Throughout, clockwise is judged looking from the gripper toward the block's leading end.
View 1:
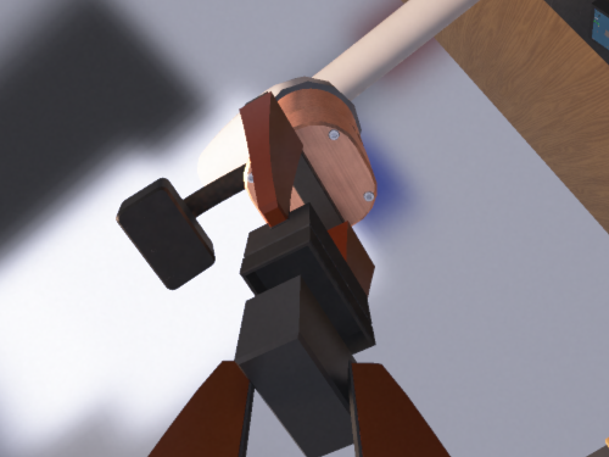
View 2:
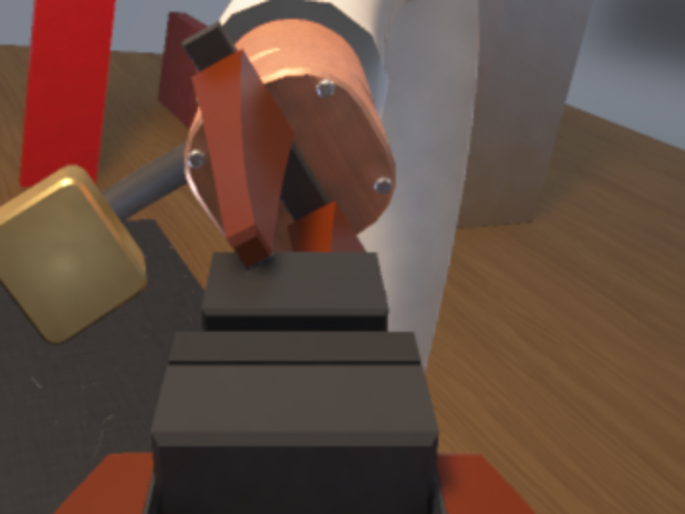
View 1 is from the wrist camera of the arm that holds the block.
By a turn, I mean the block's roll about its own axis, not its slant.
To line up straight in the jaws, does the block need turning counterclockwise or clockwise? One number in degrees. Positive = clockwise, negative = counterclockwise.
30
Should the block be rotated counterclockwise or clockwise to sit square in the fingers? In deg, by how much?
Clockwise, 30 deg
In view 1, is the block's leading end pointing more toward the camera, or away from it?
Away
